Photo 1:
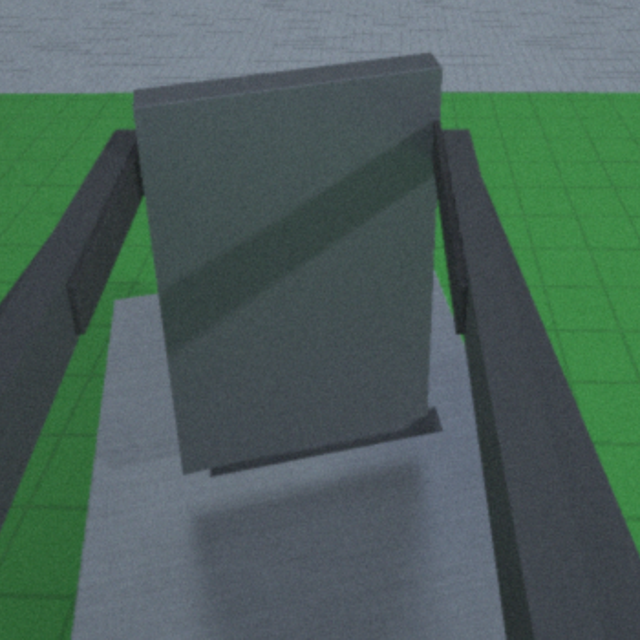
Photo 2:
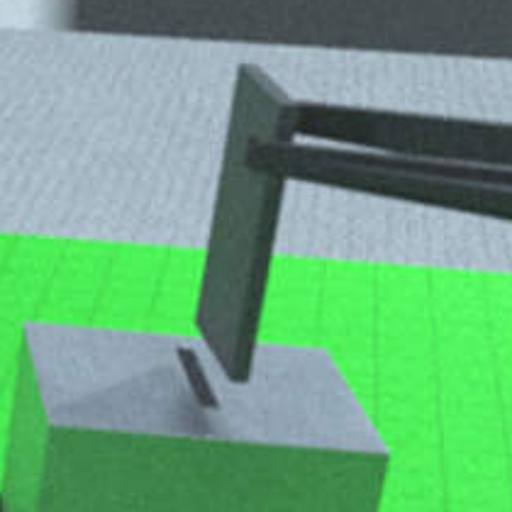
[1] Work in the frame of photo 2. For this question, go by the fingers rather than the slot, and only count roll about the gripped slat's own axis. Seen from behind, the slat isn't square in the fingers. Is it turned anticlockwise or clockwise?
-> anticlockwise

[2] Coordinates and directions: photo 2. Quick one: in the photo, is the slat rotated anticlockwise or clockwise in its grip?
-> It's rotated anticlockwise in its grip.

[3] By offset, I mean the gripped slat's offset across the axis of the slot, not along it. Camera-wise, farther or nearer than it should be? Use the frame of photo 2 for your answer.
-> Nearer

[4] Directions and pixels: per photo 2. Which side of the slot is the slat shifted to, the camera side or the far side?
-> The camera side, 3.8 mm.

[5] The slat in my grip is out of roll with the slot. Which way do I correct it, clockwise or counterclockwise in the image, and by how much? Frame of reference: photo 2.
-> Clockwise, by 3°.

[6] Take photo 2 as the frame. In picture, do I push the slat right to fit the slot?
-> No
